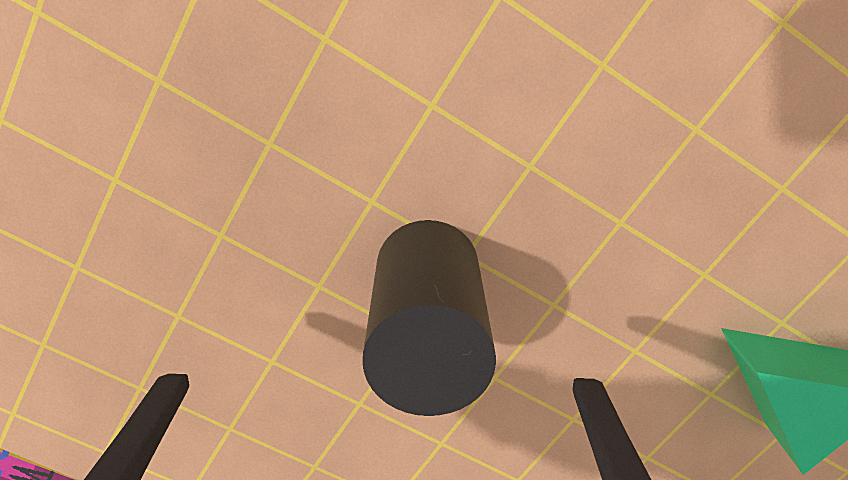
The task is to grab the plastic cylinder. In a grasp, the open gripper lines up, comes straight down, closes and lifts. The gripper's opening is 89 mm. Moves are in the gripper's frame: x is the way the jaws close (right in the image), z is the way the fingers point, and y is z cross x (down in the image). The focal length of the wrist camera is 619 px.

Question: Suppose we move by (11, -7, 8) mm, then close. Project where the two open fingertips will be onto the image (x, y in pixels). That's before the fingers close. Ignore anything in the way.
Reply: (241, 337) and (613, 341)

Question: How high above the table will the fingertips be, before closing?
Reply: 38 mm

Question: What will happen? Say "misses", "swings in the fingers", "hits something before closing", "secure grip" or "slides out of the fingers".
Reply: secure grip
